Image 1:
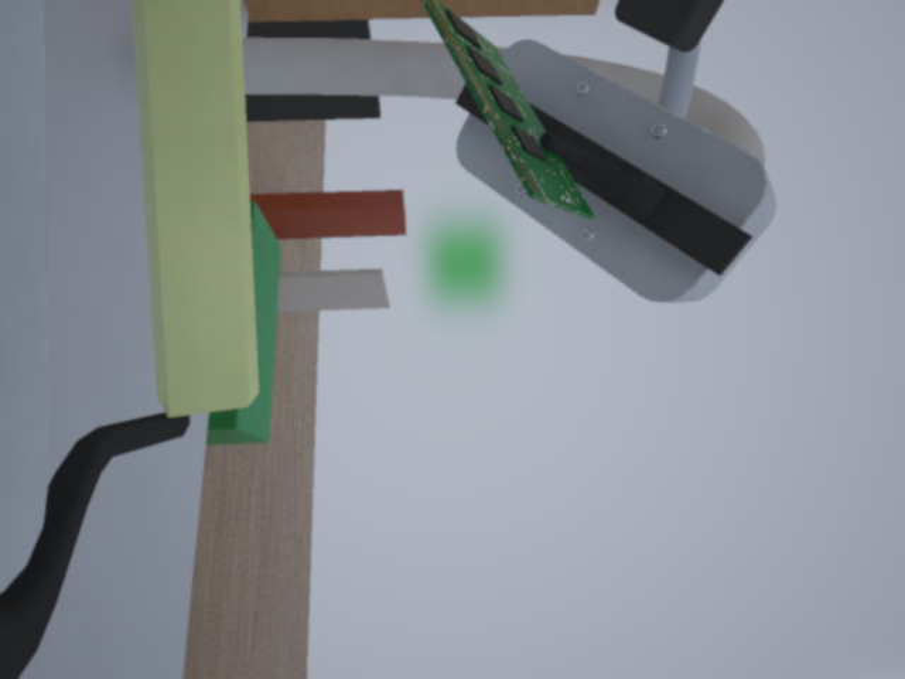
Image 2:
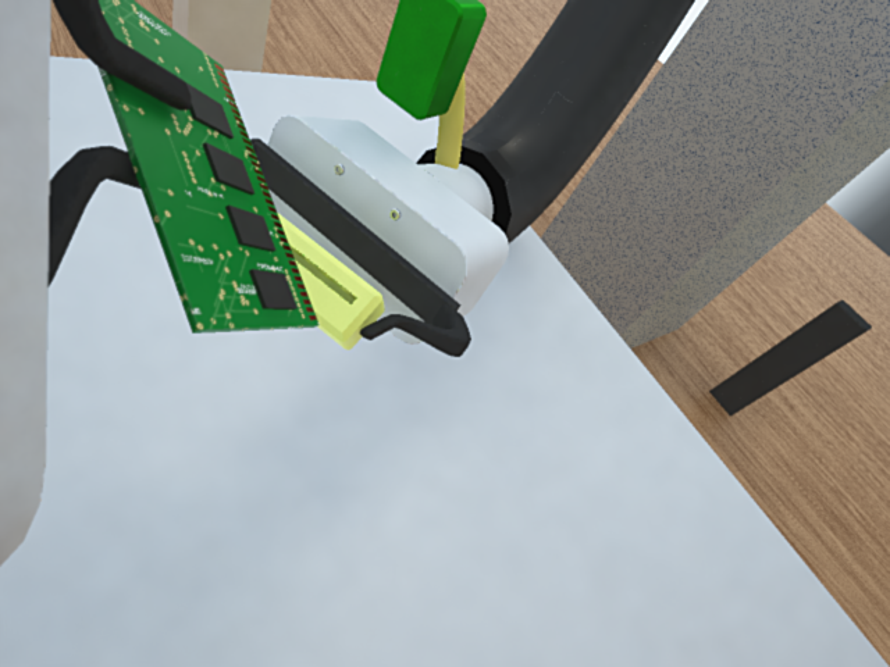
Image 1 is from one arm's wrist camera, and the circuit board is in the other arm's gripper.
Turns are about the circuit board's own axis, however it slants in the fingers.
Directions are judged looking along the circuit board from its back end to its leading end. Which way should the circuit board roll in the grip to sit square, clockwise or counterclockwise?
Clockwise
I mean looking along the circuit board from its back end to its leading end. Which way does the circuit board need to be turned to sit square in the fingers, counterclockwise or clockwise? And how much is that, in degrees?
Clockwise, 23°
